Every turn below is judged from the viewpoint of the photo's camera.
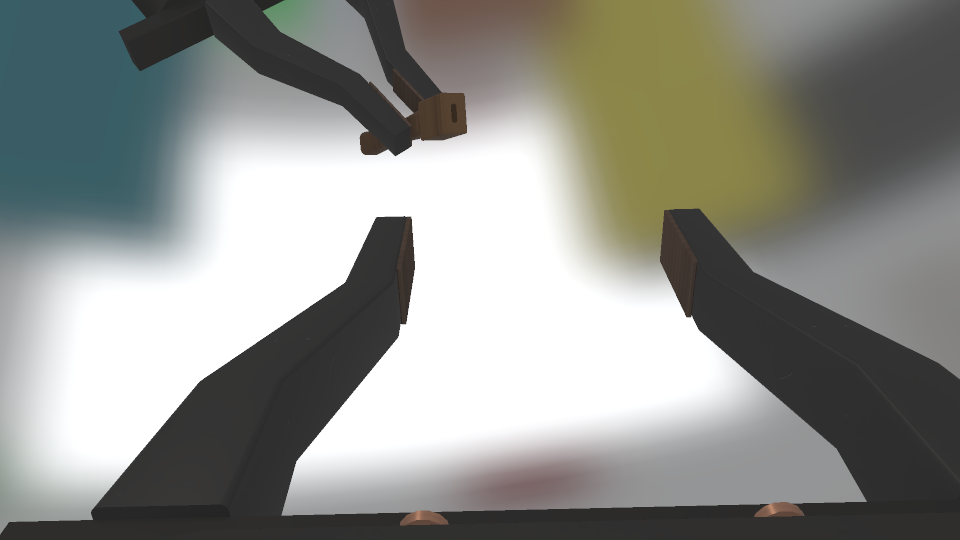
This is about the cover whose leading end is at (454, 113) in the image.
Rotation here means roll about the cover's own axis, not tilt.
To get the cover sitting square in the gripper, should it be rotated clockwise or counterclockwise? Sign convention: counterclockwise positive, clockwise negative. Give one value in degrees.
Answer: 28
